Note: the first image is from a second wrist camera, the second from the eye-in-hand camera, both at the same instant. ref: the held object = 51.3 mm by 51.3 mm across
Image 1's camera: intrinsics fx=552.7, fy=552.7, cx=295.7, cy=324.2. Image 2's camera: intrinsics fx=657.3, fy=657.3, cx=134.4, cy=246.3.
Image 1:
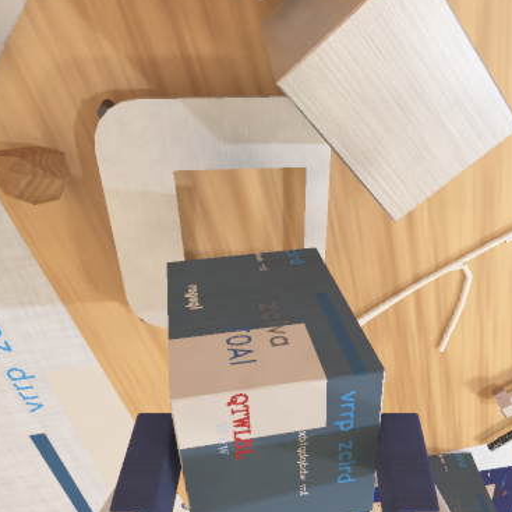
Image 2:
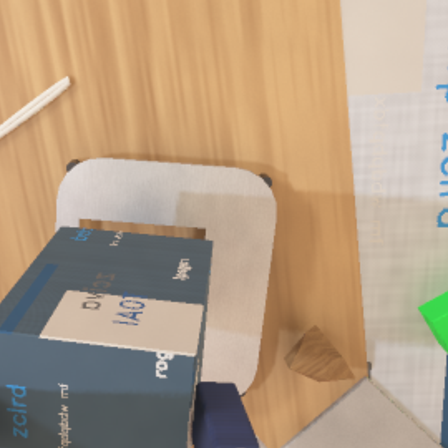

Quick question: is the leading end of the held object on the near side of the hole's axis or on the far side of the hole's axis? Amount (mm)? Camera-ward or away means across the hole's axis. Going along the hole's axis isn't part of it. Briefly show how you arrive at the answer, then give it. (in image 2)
Image 2: leading end at (133, 301), hole at (138, 283)
Image 1: leading end at (247, 317), hole at (243, 228)
Let g be the gap along the axis, d the offset away from image 2's camera, and s the offset to the right in image 2
s ≈ -0.7 mm
In image 2 it looks 6.5 mm out along the axis: 0.33 g + 0.94 d = 6.5
In image 1 it looks 32.4 mm out along the axis: 0.47 g - 0.88 d - 0.09 s = 32.4
Solving: g = 49.3 mm, d = -10.4 mm
So: Near side, 10.4 mm
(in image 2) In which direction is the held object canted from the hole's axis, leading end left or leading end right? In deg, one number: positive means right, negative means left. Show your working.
Leading end at (133, 301)
50 mm back along its center line: (103, 381)
If it were straight, that would be at (122, 366)
The difference has a component of 15.9 px left
At about 3.62 px/mm, that's 15.9 / 3.62 = 4.4 mm
Its back end leans asin(4.4 / 50) = 5° that way, so its leading end points right
So: 5
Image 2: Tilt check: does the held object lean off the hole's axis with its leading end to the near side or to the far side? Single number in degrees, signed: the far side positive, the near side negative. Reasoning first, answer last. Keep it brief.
Leading end at (133, 301)
50 mm back along its center line: (103, 381)
If it were straight, that would be at (122, 366)
The difference has a component of 18.2 px to the far side
At about 3.28 px/mm, that's 18.2 / 3.28 = 5.5 mm
Its back end leans asin(5.5 / 50) = 6° that way, so its leading end points to the near side
So: -6
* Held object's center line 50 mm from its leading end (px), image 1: (269, 405)
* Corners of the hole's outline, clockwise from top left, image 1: (172, 170), (306, 167), (303, 277), (187, 282)
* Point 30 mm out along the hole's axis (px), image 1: (245, 266)
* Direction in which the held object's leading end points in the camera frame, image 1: [-0.20, -0.53, 0.83]
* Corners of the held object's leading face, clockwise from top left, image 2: (61, 225), (213, 240), (201, 373), (61, 356)
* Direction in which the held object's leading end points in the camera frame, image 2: [0.16, -0.36, 0.92]
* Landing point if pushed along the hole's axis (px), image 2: (140, 260)
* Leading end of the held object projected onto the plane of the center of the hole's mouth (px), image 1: (243, 249)
